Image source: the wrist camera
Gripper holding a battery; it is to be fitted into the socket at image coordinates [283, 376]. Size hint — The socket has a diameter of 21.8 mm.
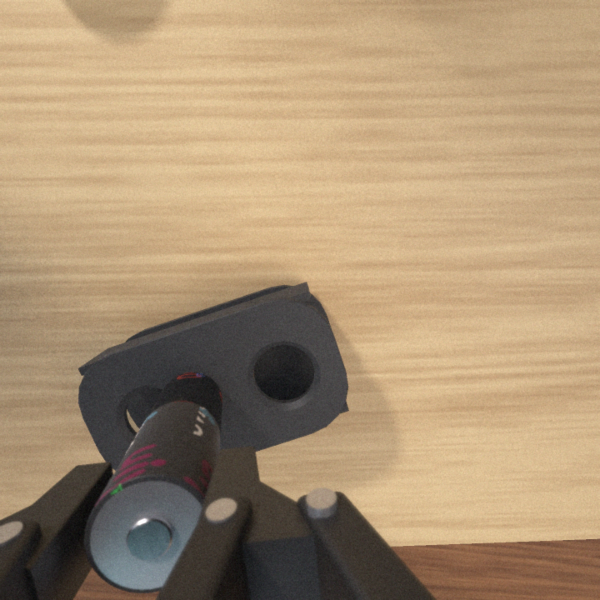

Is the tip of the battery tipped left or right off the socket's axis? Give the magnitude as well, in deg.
left, 6 degrees

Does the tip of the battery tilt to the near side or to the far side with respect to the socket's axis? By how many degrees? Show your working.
If it were straight, the battery would be seen about 29° from end-on
It's seen about 19° from end-on
Its rear end leans 29 - 19 = 10° to the near side, so its tip points to the far side
So: far side, 10 degrees

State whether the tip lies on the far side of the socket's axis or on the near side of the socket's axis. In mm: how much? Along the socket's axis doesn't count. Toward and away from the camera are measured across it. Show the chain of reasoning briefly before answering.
Tip at (191, 401), socket at (283, 376)
Gap along the axis ≈ 2.0 mm
Pushed straight in, it lands at (193, 399)
Its miss has a component of 48.6 px to the far side
Scale that way ≈ 2.69 px/mm
Offset = 48.6 / 2.69 = 18.1 mm
So: far side, 18.1 mm

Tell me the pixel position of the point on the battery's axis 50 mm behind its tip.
(168, 475)

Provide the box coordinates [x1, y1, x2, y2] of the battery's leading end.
[159, 372, 222, 431]

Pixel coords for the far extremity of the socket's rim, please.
(274, 404)

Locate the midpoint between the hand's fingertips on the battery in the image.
(170, 484)

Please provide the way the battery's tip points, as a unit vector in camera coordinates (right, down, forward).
[-0.19, -0.06, 0.98]

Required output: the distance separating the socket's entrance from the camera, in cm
14.0 cm

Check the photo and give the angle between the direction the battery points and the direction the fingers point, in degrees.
12 degrees

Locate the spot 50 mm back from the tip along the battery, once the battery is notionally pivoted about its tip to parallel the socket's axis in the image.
(132, 504)
